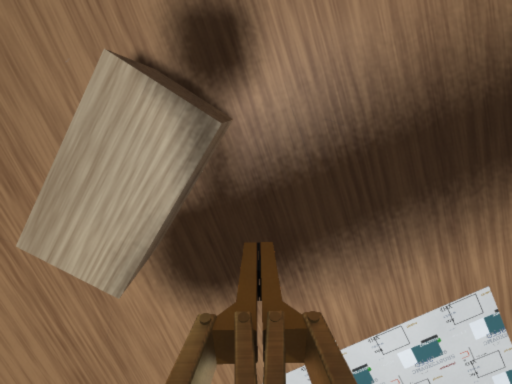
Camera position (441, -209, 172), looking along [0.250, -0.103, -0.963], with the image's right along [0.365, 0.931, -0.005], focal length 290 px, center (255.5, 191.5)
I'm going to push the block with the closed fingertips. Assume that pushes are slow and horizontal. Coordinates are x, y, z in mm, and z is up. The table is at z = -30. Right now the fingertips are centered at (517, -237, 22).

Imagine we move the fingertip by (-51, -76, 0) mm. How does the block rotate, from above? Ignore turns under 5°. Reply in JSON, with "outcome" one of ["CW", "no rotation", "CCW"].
{"outcome": "CW"}

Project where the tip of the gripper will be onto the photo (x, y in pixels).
(98, 224)

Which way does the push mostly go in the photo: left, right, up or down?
left

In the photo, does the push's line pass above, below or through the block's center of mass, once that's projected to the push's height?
Below it
